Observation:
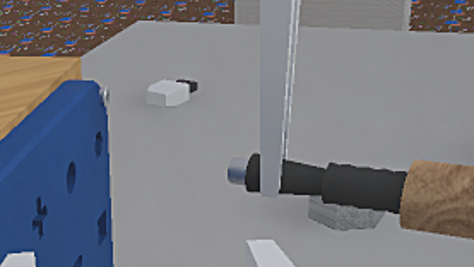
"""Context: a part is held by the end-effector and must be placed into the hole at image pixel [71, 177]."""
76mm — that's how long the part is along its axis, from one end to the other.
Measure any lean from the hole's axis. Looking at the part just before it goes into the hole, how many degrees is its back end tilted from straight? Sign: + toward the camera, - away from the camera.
+13°
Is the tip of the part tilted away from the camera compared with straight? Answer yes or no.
yes
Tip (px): (232, 169)
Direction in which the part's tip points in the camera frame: [-0.85, -0.19, 0.49]
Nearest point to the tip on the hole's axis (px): (207, 186)
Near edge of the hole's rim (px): (67, 177)
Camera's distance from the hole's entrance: 21.1 cm
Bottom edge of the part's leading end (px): (230, 183)
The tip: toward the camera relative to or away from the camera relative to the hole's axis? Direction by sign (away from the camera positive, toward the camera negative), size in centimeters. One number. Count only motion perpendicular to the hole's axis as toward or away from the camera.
+3.75
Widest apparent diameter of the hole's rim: 32 px
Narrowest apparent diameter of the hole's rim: 9 px
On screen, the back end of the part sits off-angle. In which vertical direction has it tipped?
Down
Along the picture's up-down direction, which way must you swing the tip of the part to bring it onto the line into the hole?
Downward
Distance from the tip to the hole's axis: 3.77 cm
